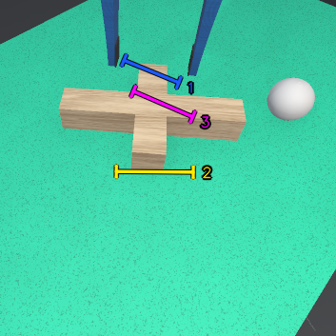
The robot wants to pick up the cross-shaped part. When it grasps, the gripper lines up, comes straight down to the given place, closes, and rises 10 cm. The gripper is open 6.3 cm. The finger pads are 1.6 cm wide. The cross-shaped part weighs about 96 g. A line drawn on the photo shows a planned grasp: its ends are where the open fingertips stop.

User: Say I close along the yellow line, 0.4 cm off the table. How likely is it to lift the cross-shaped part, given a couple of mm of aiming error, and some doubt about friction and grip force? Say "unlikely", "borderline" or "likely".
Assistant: likely
